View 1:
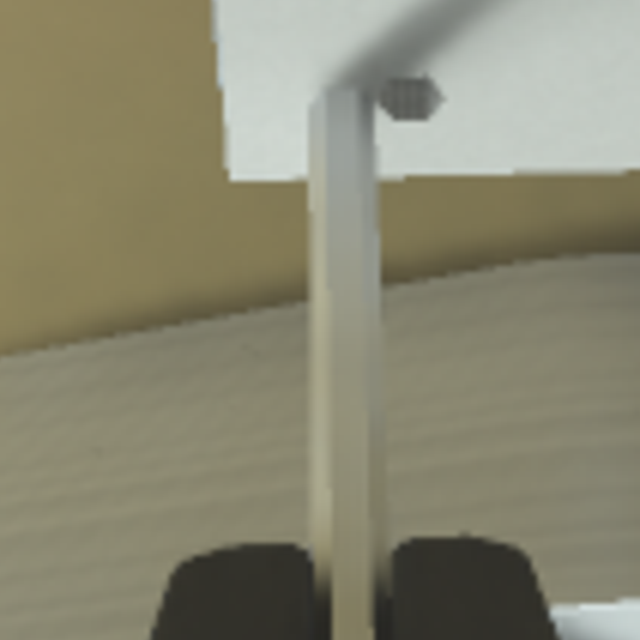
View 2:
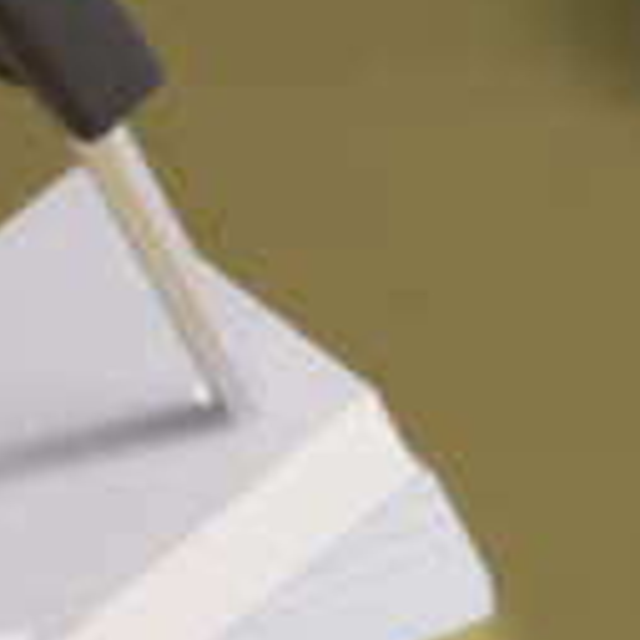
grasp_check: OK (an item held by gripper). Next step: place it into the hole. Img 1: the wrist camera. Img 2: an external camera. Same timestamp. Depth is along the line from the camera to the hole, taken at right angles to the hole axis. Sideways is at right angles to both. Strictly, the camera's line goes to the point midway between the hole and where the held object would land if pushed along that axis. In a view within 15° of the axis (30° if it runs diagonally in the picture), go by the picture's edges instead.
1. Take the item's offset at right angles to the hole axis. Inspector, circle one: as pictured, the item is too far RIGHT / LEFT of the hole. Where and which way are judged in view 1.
Left
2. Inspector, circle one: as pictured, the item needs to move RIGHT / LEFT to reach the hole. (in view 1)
Right
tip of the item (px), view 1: (341, 104)
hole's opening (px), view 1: (410, 98)
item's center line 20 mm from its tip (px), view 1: (347, 366)
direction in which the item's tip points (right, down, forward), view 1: [-0.09, -0.70, 0.71]
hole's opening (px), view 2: (218, 385)
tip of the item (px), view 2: (248, 406)
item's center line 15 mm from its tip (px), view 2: (169, 263)
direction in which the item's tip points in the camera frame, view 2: [0.35, 0.63, 0.69]
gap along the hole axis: 0.1 mm
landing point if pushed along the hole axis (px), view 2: (249, 407)
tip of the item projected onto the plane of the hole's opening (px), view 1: (341, 102)
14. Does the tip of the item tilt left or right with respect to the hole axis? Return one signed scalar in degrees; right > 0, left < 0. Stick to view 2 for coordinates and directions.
0
